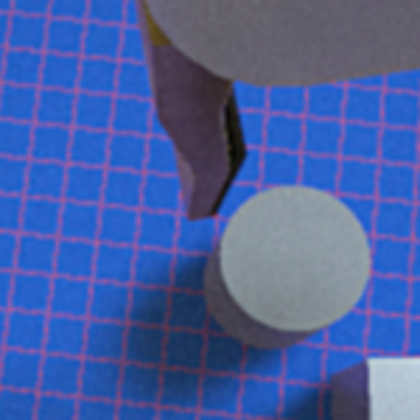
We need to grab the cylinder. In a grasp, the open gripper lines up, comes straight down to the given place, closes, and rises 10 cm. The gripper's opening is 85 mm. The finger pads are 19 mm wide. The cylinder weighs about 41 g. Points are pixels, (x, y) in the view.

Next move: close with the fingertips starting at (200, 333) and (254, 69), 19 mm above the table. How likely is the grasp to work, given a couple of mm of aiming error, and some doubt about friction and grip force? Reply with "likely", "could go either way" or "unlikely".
unlikely
